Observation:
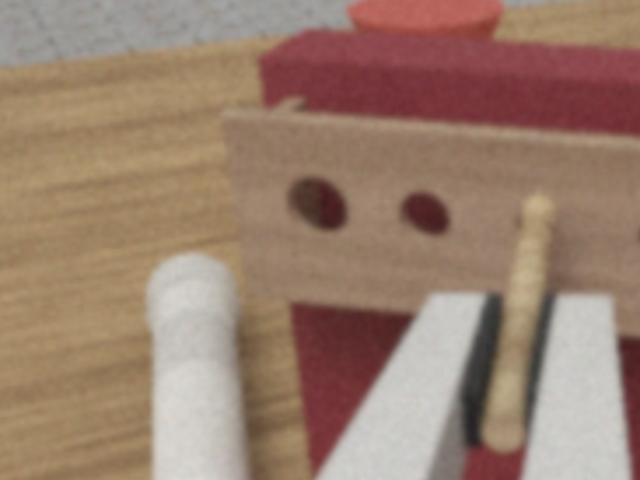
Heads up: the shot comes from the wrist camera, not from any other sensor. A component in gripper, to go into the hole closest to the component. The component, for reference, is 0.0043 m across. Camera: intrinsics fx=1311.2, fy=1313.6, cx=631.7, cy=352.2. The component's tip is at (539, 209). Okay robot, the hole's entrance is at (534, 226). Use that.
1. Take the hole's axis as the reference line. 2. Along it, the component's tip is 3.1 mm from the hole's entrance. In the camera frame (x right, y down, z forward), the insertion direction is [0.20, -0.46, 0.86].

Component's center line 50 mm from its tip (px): (513, 375)
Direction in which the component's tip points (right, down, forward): [-0.01, -0.46, 0.89]
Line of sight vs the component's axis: 22°
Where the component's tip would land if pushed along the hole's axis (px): (544, 201)
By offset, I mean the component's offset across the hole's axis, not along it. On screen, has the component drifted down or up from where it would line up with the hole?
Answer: Up
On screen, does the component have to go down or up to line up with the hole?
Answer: Down
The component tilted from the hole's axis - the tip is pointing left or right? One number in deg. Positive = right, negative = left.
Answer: -12
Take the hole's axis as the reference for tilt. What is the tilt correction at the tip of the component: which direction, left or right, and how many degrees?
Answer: Right, 12°
